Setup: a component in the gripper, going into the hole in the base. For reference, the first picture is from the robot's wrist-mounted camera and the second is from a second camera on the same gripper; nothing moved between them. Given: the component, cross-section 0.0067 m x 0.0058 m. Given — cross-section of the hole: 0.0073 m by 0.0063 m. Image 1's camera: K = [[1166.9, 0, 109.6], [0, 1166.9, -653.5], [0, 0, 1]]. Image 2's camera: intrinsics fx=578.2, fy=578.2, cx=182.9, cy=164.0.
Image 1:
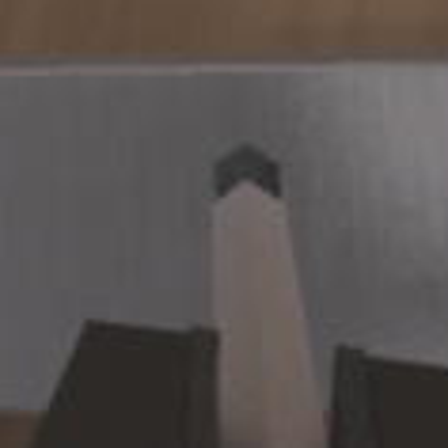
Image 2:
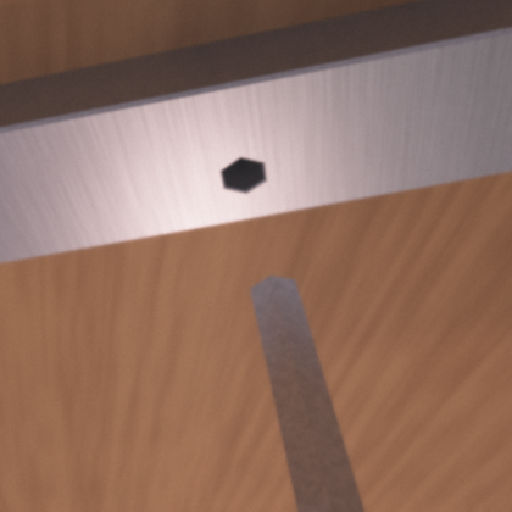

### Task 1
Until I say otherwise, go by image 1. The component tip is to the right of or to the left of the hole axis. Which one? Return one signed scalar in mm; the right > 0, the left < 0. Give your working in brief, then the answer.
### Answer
Tip at [249, 227], hole at [247, 189]
Gap along the axis ≈ 20.8 mm
Pushed straight in, it lands at [241, 173]
Its miss has a component of 6.2 px to the left
Scale that way ≈ 10.34 px/mm
Offset = 6.2 / 10.34 = 0.6 mm
=> -0.6
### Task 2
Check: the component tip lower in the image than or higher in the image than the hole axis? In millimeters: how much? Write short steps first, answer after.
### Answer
Tip at [249, 227], hole at [247, 189]
Gap along the axis ≈ 20.8 mm
Pushed straight in, it lands at [241, 173]
Its miss has a component of 15.7 px toward the top of the picture
Scale that way ≈ 12.46 px/mm
Offset = 15.7 / 12.46 = 1.3 mm
=> Higher, 1.3 mm
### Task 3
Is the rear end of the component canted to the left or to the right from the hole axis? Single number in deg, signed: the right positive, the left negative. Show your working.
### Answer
Tip at [249, 227]
30 mm back along its center line: [266, 408]
If it were straight, that would be at [271, 357]
The difference has a component of 6.8 px to the left
At about 17.41 px/mm, that's 6.8 / 17.41 = 0.4 mm
Its rear end leans asin(0.4 / 30) = 1° that way, so its tip points to the right
=> -1
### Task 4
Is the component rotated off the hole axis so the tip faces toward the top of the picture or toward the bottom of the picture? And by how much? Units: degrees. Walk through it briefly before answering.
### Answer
Tip at [249, 227]
30 mm back along its center line: [266, 408]
If it were straight, that would be at [271, 357]
The difference has a component of 51.9 px toward the bottom of the picture
At about 22.24 px/mm, that's 51.9 / 22.24 = 2.3 mm
Its rear end leans asin(2.3 / 30) = 4° that way, so its tip points toward the top of the picture
=> Up, 4°
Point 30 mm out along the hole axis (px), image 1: [264, 279]
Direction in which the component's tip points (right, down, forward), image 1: [0.08, 0.36, 0.93]
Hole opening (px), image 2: [243, 176]
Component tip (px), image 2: [273, 290]
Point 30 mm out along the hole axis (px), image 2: [282, 349]
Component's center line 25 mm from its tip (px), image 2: [325, 493]
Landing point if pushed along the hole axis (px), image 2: [248, 181]
